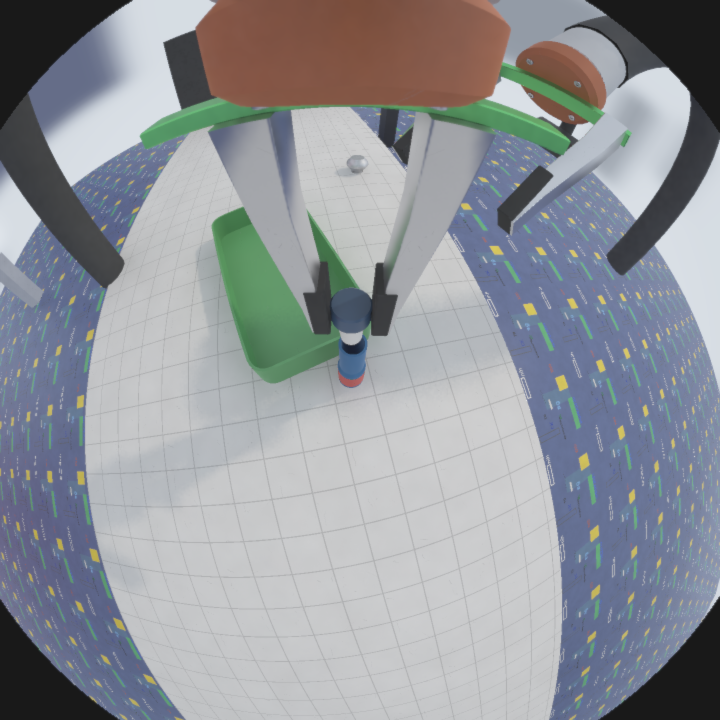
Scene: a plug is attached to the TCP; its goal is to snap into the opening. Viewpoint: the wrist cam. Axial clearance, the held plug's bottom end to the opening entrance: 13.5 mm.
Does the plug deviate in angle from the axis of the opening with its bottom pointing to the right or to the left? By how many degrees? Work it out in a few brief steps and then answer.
Bottom at [351, 335]
30 mm back along its center line: [351, 309]
If it were straight, that would be at [352, 309]
The difference has a component of 1.3 px to the left
At about 1.88 px/mm, that's 1.3 / 1.88 = 0.7 mm
Its top leans asin(0.7 / 30) = 1° that way, so its bottom points to the right
=> Right, 1 deg
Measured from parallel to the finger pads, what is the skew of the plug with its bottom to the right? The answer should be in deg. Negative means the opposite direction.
0
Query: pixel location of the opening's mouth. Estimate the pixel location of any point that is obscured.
[353, 343]
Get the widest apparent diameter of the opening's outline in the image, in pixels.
24 px
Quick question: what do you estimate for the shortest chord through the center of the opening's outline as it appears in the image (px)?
22 px
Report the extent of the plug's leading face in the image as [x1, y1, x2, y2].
[340, 325, 361, 344]
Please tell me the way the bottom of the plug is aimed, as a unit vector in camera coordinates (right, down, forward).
[-0.02, 0.35, 0.94]
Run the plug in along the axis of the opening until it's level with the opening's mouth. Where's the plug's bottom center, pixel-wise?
[350, 344]
